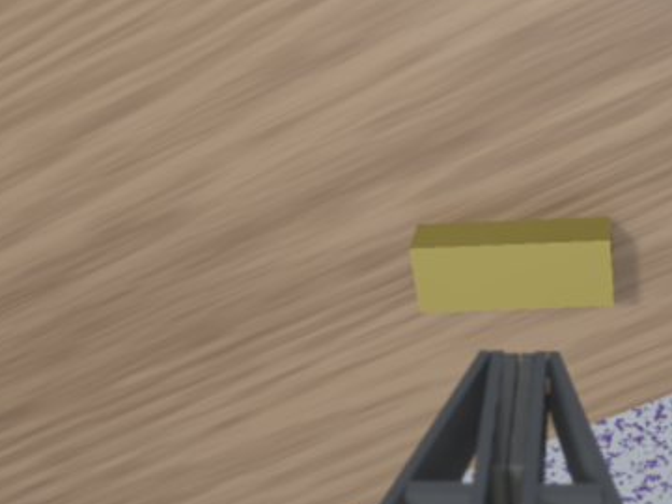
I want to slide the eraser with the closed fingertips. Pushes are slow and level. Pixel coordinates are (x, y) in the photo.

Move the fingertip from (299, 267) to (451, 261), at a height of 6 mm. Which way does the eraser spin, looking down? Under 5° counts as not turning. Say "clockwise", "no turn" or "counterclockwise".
no turn
